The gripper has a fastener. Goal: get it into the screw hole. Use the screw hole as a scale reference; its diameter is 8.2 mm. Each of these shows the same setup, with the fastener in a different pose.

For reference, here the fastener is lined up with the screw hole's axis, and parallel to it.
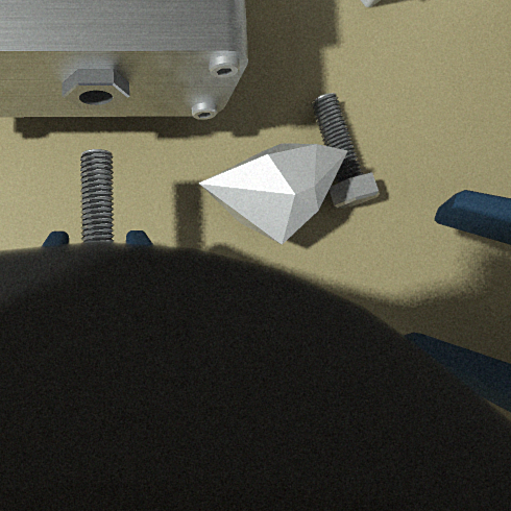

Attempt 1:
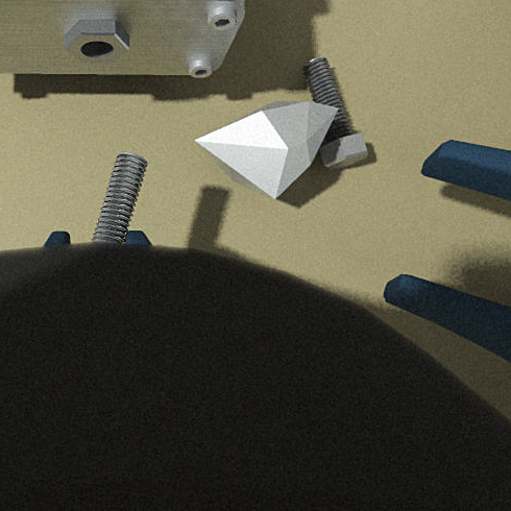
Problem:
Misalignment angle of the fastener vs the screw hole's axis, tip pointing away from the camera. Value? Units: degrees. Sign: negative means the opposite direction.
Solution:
1
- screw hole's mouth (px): (97, 49)
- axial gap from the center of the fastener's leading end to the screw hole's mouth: 28.8 mm

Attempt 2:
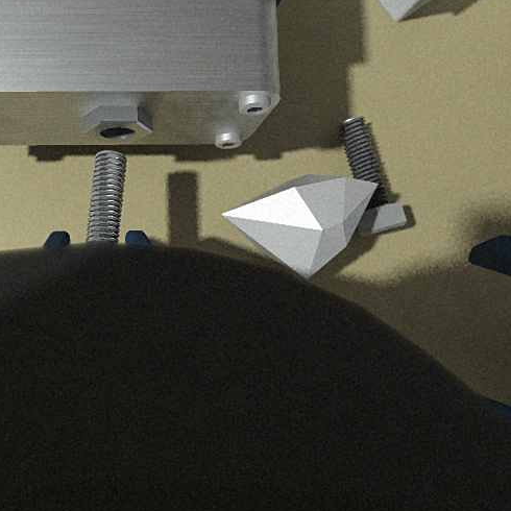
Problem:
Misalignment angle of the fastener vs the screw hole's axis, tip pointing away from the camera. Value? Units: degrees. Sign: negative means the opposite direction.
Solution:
9
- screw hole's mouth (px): (117, 133)
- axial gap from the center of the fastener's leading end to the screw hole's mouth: 3.3 mm

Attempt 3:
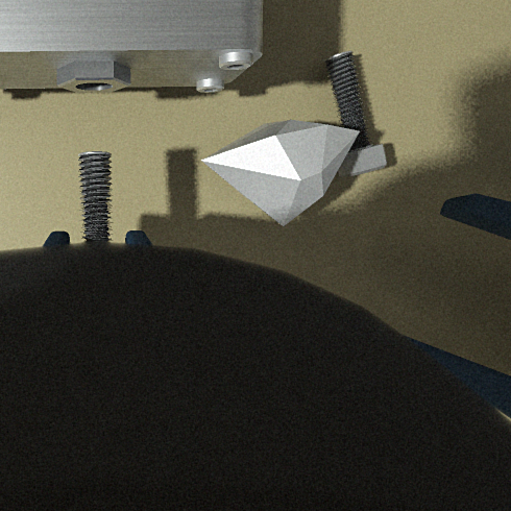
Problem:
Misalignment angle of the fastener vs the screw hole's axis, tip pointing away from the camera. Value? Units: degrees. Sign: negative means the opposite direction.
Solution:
3
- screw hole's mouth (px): (94, 86)
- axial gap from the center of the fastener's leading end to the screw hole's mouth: 14.4 mm

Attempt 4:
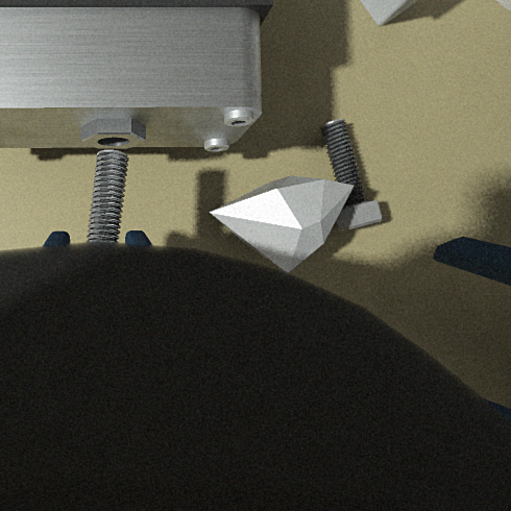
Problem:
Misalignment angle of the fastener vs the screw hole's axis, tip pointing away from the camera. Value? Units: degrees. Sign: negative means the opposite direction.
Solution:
6
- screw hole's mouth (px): (113, 141)
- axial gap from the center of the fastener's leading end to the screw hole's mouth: 5.0 mm

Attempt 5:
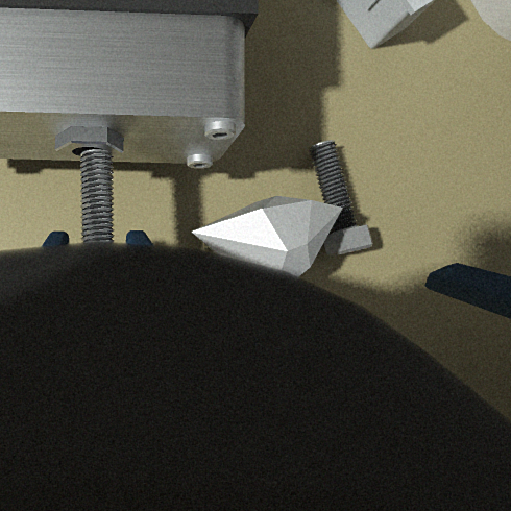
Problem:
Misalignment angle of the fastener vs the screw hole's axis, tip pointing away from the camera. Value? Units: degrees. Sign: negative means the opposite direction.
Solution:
2
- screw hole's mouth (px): (89, 152)
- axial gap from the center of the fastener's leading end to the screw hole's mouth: 0.3 mm

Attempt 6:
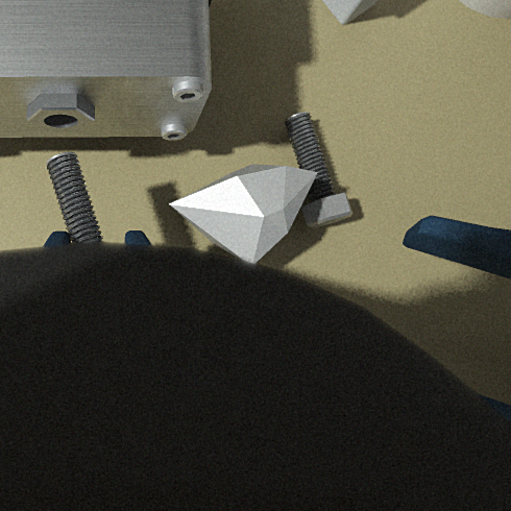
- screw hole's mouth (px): (60, 121)
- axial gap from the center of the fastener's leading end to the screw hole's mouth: 9.3 mm
